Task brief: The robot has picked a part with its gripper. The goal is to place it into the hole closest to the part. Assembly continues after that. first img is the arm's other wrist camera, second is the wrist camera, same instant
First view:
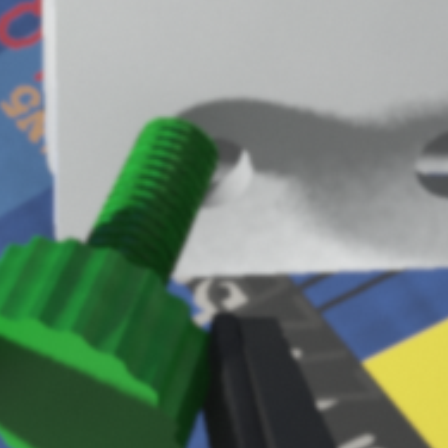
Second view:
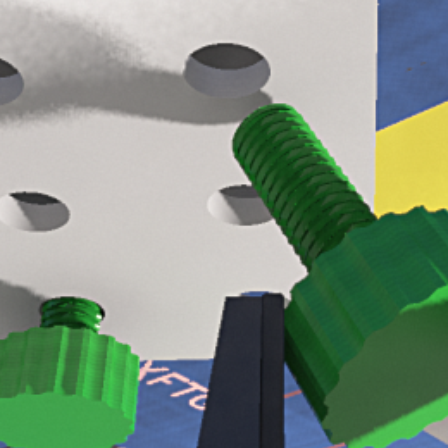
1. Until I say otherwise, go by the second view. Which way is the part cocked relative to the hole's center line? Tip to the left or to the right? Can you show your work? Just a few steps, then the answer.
Tip at (265, 132)
30 mm back along its center line: (391, 316)
If it were straight, that would be at (263, 370)
The difference has a component of 126.4 px to the right
At about 9.51 px/mm, that's 126.4 / 9.51 = 13.3 mm
Its back end leans asin(13.3 / 30) = 26° that way, so its tip points to the left
So: left

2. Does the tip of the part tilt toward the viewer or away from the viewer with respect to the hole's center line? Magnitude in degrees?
11° away

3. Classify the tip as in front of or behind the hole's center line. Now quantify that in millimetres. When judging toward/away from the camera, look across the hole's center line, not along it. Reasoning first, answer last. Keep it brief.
The second view: tip at (265, 132), hole at (226, 71)
The first view: tip at (179, 146), hole at (207, 173)
Let g be the gap along the axis, d the offset away from the second view's camera, and s the offset to the right in the second view
s ≈ 5.0 mm
In the second view it looks 7.4 mm out along the axis: 0.78 g + 0.62 d - 0.01 s = 7.4
In the first view it looks -3.8 mm out along the axis: 0.65 g - 0.71 d - 0.27 s = -3.8
Solving: g = 3.9 mm, d = 7.1 mm
So: 7.1 mm behind
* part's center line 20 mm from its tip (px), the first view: (121, 274)
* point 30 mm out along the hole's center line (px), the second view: (216, 301)
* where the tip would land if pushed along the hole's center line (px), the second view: (265, 106)
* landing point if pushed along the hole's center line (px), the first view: (174, 126)

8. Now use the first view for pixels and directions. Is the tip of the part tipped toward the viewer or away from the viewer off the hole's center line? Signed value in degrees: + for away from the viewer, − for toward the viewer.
0
